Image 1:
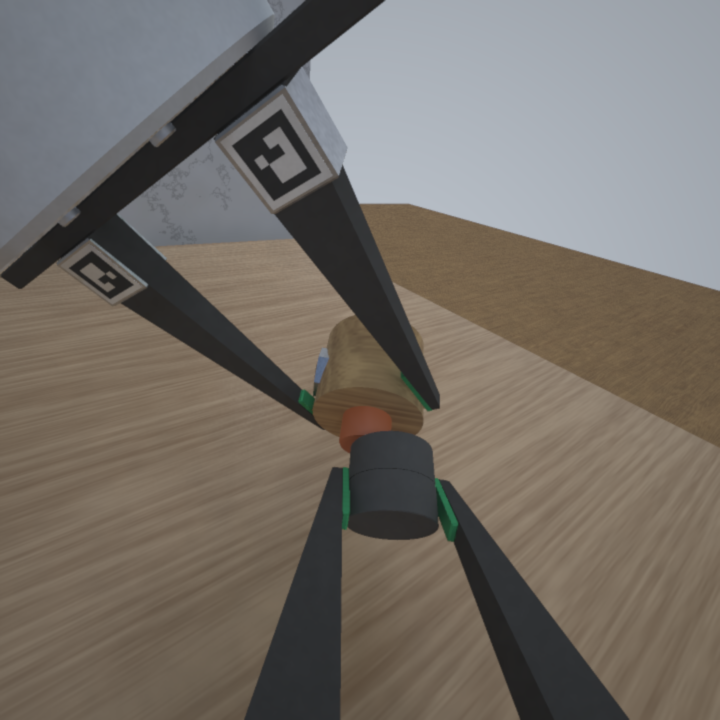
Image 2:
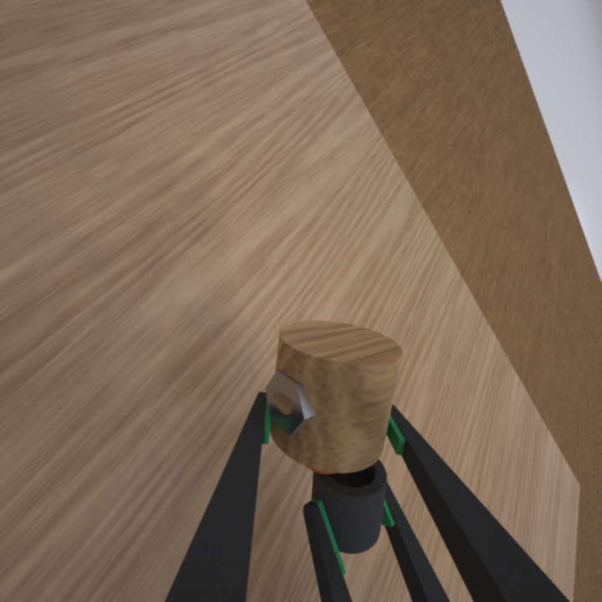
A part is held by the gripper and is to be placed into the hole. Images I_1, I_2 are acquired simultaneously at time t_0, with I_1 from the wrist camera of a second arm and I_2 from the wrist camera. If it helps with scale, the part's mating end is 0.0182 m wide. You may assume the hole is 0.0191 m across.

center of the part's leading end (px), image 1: (363, 446)
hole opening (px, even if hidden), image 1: (391, 450)
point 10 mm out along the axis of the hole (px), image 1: (390, 424)
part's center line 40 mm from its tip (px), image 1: (374, 359)
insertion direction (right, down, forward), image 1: [-0.07, 0.75, -0.66]
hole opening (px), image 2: (349, 466)
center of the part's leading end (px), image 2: (321, 456)
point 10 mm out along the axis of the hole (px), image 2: (352, 443)
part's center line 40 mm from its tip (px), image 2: (336, 356)
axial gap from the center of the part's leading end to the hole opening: 4 mm
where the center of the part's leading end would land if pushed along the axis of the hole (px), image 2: (320, 465)
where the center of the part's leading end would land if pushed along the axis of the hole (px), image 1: (363, 457)

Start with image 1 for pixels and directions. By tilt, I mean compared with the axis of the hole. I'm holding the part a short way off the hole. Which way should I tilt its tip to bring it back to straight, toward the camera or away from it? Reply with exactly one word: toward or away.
toward

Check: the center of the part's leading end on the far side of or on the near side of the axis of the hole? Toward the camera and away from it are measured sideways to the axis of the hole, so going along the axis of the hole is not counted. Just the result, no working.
far side

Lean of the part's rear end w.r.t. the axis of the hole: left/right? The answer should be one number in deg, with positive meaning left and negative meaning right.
-4

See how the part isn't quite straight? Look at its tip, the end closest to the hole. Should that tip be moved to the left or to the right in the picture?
Right
